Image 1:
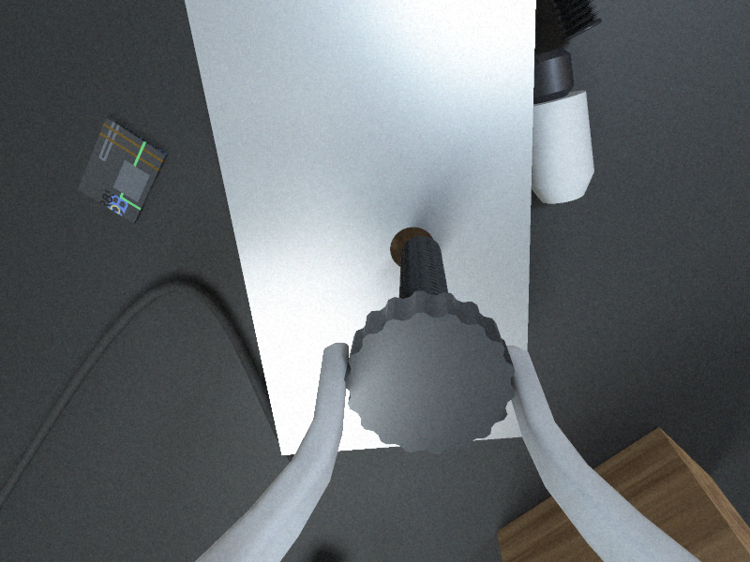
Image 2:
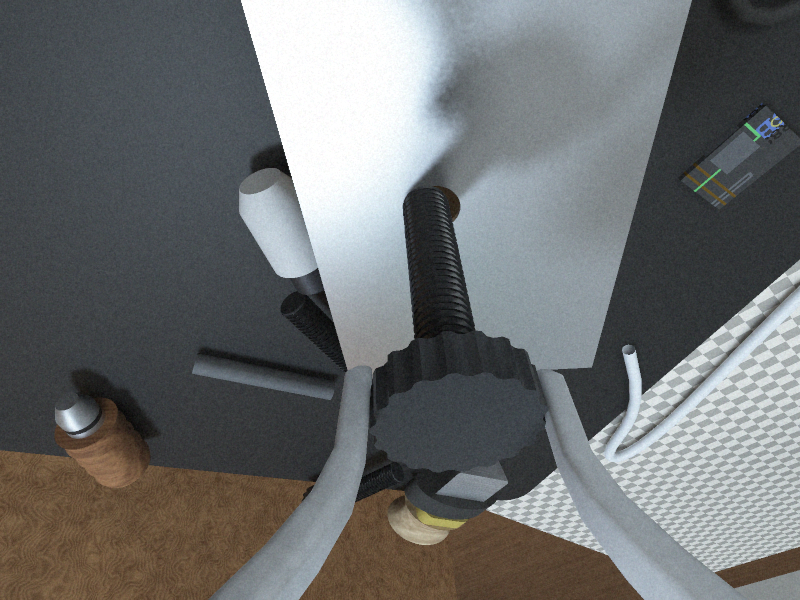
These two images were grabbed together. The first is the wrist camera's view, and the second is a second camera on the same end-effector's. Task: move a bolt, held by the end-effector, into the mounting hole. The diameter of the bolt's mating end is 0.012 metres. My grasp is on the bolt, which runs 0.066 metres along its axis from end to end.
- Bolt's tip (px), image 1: [420, 254]
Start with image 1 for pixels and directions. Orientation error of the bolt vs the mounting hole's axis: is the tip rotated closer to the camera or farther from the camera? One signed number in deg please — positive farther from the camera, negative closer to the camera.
-1
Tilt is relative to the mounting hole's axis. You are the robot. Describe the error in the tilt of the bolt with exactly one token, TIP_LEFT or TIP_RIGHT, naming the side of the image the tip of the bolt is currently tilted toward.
TIP_RIGHT
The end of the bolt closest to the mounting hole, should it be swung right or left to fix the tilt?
It should be swung left.
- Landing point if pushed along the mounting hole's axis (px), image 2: [425, 203]
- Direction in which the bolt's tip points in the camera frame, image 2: [-0.05, -0.69, 0.73]
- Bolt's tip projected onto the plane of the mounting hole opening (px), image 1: [420, 253]
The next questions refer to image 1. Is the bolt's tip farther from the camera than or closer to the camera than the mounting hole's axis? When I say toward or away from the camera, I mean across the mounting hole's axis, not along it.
Farther
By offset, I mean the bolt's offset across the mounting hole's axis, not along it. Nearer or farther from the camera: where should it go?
nearer
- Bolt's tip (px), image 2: [425, 204]
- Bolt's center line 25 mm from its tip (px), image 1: [423, 288]
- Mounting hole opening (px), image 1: [412, 248]
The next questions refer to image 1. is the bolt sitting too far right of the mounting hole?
yes
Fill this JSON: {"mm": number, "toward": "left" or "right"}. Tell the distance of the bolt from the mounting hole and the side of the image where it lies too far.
{"mm": 2.0, "toward": "right"}
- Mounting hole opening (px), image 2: [434, 208]
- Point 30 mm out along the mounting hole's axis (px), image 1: [421, 287]
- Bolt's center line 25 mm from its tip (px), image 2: [434, 267]
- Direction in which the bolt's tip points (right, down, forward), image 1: [0.06, -0.40, 0.92]
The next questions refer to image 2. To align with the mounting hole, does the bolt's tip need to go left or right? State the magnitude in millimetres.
2.3 mm right
